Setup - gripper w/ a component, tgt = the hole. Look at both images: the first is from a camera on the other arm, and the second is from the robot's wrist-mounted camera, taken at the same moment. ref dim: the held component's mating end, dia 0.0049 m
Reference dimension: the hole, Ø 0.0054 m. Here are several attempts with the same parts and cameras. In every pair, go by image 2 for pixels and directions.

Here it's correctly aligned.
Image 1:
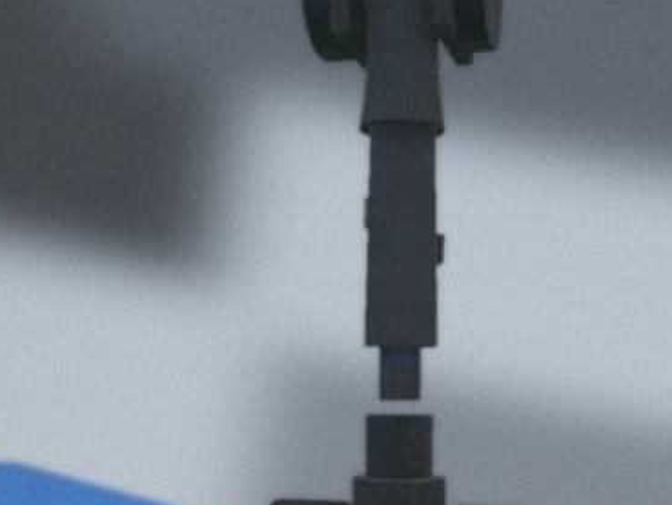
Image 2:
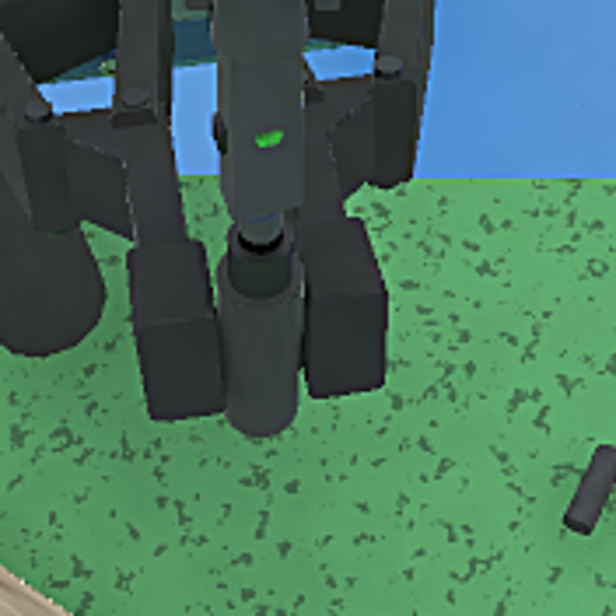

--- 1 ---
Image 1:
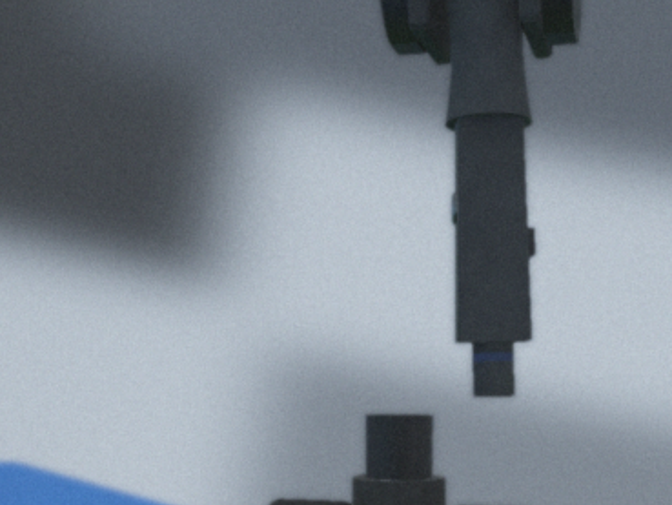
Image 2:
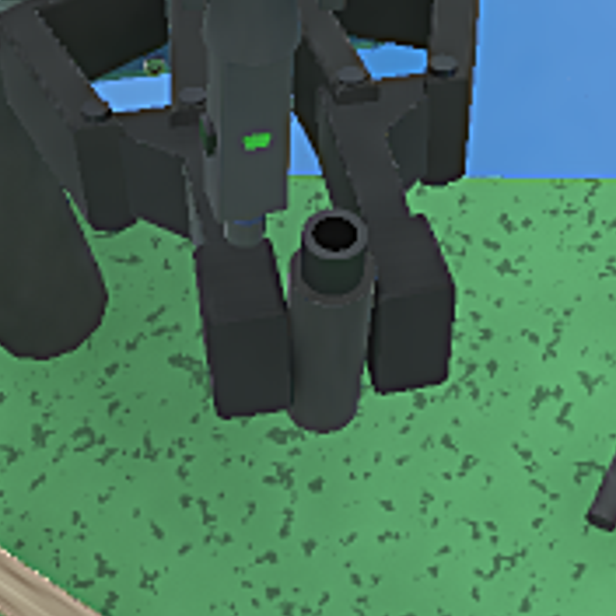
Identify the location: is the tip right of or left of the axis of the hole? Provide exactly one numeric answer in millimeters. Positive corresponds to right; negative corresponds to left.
-11

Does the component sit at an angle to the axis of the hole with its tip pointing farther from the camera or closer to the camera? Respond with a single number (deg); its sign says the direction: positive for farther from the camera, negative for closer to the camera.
-1

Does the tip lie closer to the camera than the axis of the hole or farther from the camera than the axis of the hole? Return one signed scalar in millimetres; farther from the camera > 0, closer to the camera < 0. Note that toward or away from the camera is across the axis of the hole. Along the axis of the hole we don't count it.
-2
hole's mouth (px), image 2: (334,233)

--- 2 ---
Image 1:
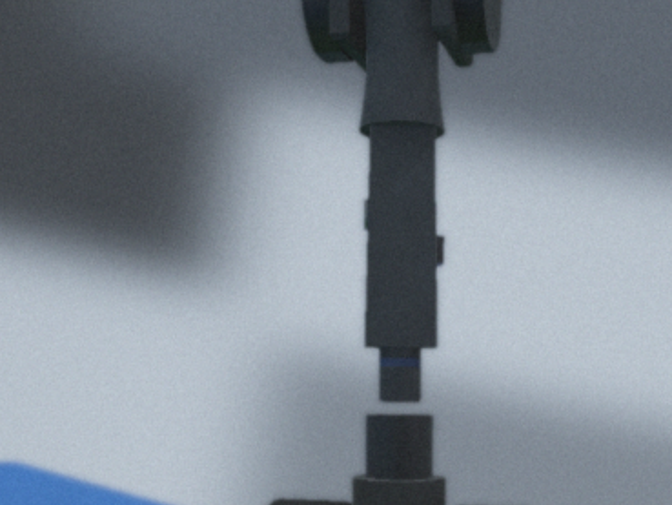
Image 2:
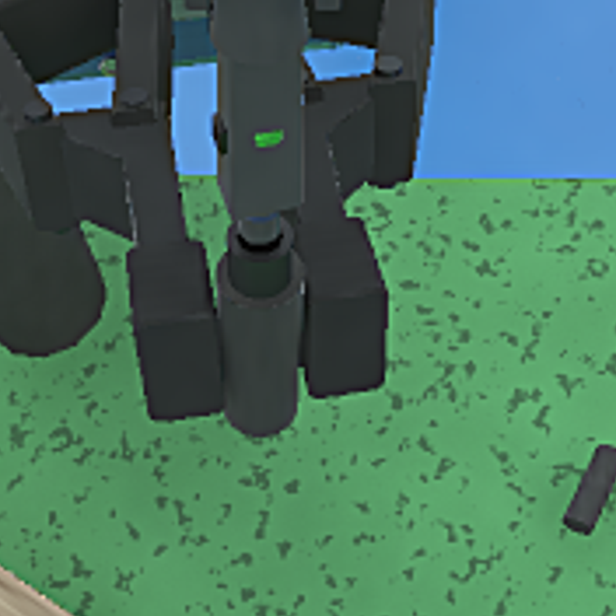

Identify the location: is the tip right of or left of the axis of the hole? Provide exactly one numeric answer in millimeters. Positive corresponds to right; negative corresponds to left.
0

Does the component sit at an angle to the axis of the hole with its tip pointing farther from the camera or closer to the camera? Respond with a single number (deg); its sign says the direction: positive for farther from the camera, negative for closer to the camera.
0

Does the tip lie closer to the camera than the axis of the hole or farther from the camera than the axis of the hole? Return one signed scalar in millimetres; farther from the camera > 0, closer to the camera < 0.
0
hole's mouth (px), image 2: (259,236)
